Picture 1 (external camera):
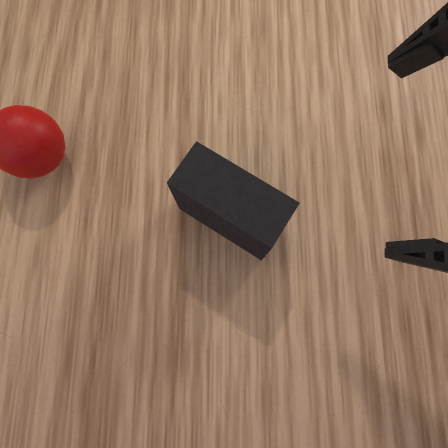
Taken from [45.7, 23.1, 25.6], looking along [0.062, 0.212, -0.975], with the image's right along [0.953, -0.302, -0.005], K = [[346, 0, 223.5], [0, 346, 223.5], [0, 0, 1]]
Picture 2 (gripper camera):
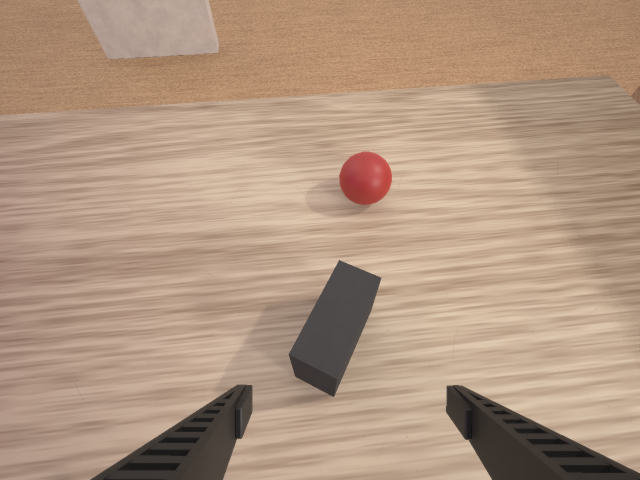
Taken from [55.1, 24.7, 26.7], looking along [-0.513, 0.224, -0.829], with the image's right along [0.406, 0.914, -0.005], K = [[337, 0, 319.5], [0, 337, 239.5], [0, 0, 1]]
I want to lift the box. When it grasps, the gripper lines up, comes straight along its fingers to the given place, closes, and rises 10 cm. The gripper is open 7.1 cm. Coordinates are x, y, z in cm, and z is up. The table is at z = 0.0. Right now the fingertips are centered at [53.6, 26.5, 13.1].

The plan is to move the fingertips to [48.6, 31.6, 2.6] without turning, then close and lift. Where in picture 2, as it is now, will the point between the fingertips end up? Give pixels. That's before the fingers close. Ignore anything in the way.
[370, 324]

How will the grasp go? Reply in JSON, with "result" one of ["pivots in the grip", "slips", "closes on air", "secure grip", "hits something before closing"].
{"result": "hits something before closing"}
